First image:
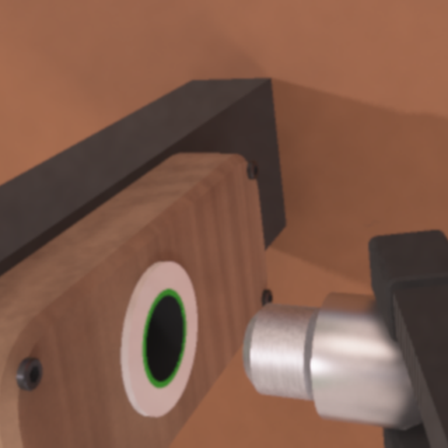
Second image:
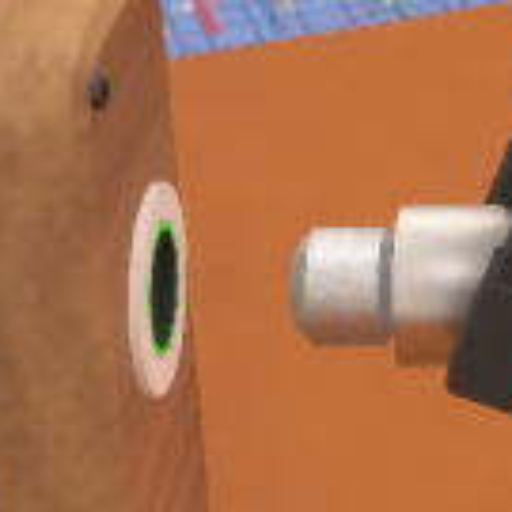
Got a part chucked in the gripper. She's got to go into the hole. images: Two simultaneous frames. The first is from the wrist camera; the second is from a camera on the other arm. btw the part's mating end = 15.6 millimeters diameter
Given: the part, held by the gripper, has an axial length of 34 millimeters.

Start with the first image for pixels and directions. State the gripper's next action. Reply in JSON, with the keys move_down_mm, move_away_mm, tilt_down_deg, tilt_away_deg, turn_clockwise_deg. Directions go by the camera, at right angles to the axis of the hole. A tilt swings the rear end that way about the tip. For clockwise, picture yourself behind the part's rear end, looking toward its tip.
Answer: {"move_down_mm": 0.0, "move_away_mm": 0.0, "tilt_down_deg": 0, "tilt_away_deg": 0, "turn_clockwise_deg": 0}
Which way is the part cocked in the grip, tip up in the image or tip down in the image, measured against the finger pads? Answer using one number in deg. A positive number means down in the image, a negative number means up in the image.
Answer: 0.0
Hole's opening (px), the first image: (165, 337)
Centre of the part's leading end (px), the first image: (254, 346)
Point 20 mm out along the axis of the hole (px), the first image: (265, 348)
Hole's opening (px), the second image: (163, 288)
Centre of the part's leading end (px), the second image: (297, 287)
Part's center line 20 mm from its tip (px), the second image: (447, 286)
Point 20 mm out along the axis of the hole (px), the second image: (314, 287)
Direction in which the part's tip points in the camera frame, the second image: [-1.00, 0.01, -0.02]
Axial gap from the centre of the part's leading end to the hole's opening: 17.8 mm
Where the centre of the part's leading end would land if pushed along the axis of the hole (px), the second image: (164, 288)
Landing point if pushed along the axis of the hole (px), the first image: (165, 337)
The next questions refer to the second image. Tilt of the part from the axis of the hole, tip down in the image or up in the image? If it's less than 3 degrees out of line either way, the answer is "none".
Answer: none
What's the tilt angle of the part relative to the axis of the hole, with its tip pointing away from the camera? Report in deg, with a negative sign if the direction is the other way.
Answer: 0.1
